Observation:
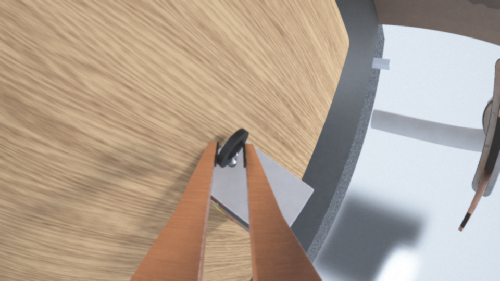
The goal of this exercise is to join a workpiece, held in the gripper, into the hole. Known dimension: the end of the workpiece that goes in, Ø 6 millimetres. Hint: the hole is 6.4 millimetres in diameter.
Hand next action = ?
It's lined up and straight, so slide it straight in.

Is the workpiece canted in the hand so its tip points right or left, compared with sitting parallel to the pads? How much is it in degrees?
0.0°
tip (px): (232, 160)
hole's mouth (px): (231, 162)
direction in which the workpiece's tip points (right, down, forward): [-0.09, 0.43, 0.90]
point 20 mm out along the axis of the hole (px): (232, 151)
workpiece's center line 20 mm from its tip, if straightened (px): (232, 147)
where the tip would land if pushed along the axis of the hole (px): (231, 162)
